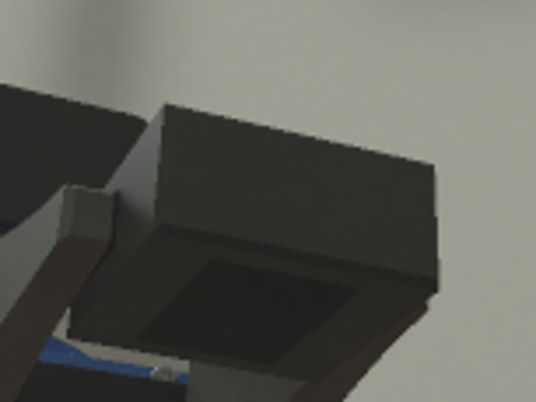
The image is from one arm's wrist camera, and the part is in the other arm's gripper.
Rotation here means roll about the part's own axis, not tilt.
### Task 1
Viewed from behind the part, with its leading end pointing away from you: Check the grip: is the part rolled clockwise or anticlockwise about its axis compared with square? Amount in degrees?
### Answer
0.5° anticlockwise
